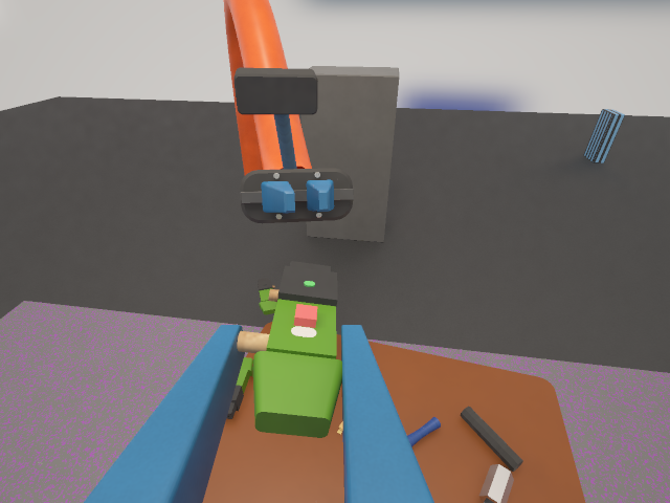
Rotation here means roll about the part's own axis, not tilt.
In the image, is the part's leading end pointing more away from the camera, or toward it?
Away
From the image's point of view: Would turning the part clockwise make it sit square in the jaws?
No
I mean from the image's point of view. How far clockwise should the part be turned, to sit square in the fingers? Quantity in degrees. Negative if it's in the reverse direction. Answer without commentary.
-9.0
